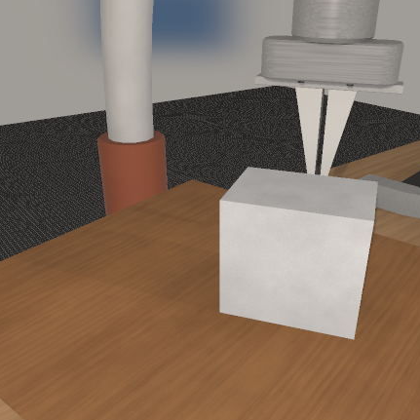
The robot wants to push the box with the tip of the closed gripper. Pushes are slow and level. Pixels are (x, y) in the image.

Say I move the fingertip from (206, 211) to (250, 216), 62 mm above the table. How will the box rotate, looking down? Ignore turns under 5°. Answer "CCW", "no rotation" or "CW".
no rotation
